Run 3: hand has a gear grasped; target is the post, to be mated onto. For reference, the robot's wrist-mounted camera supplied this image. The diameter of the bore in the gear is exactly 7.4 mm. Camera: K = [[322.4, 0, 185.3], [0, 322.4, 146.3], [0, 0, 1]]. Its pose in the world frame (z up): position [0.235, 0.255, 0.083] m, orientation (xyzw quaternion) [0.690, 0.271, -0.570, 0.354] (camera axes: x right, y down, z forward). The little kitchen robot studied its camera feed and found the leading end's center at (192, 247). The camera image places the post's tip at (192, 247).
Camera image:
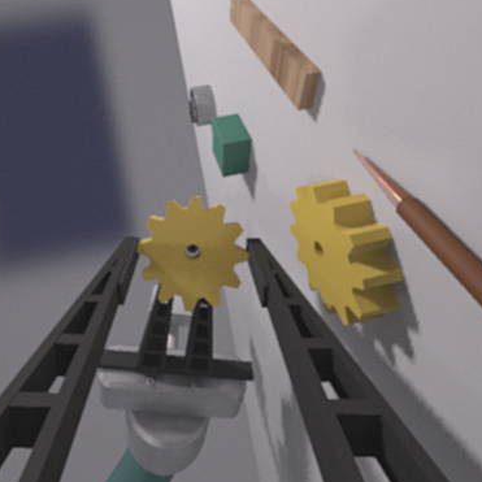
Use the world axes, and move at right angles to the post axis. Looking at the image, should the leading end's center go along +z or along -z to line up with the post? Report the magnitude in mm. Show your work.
Move right ≈ 0.0 mm, along [0.21, -0.01, -0.98]
Move down in the image ≈ 1.1 mm, along [0.86, -0.48, 0.19]
z: 0.0 × -0.98 + 1.1 × 0.19 = 0.2 mm
So: 0.2 mm +z
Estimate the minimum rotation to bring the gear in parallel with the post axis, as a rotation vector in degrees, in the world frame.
[0, 0, 0]
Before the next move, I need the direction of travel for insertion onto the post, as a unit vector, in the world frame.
[-0.47, -0.88, -0.09]
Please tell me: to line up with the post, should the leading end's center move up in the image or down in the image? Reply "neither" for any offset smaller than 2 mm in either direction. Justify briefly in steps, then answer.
Leading end at (192, 247), post at (192, 247)
Gap along the axis ≈ 8.1 mm
Pushed straight on, it lands at (192, 245)
Its miss has a component of 2.1 px up in the image
Scale that way ≈ 1.97 px/mm
Offset = 2.1 / 1.97 = 1.1 mm
So: neither
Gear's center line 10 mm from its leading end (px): (192, 251)
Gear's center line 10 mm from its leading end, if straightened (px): (192, 251)
